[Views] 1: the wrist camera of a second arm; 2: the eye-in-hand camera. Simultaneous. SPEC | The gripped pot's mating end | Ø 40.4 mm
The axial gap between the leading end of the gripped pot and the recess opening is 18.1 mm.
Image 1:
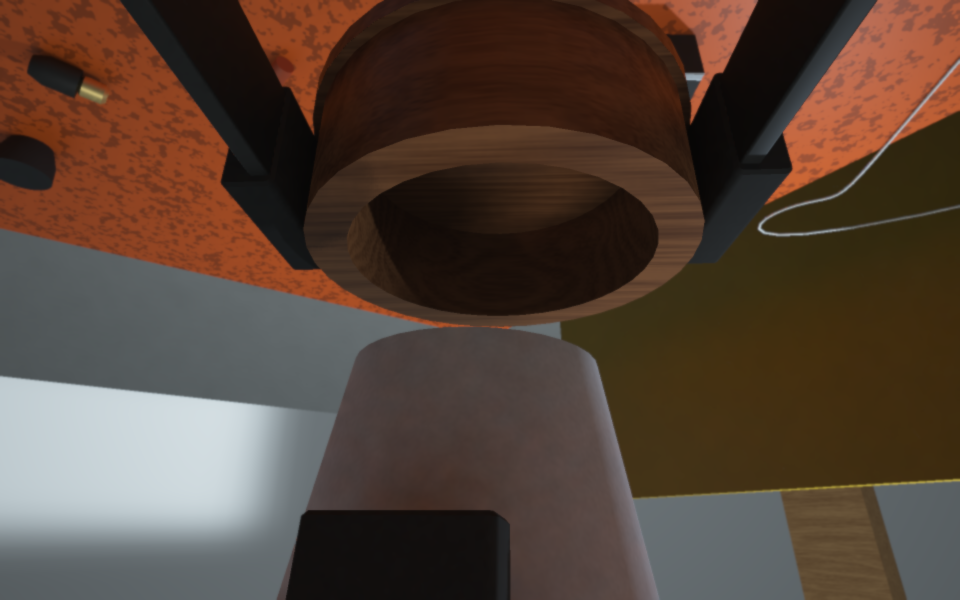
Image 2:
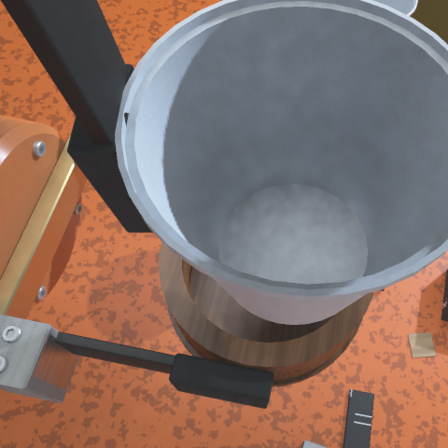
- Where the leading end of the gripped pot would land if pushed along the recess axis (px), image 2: [288, 274]

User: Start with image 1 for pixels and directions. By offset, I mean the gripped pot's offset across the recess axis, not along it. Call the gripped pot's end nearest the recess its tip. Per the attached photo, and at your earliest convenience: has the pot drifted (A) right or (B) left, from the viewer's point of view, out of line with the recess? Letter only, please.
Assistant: B

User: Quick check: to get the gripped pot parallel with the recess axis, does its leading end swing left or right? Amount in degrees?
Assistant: 1.1° left

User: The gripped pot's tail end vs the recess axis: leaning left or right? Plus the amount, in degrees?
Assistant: 1.1° left
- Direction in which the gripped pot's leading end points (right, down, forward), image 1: [0.02, -0.90, 0.43]
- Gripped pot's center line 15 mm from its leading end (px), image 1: [473, 463]
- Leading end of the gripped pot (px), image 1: [476, 372]
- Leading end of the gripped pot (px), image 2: [293, 248]
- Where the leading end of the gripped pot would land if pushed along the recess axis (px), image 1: [476, 277]
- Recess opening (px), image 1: [501, 259]
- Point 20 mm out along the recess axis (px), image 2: [272, 225]

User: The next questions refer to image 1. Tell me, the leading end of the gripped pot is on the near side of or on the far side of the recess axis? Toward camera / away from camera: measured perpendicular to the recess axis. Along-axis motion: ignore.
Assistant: Far side

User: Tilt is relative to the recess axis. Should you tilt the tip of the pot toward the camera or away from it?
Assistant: toward

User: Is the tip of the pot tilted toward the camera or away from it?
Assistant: away
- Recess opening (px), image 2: [269, 256]
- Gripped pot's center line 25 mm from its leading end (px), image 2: [298, 200]

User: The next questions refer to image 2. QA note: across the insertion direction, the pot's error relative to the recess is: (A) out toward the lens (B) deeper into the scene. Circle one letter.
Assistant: A

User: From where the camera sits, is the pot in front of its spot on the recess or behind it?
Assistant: in front

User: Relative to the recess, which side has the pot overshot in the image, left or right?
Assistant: Right
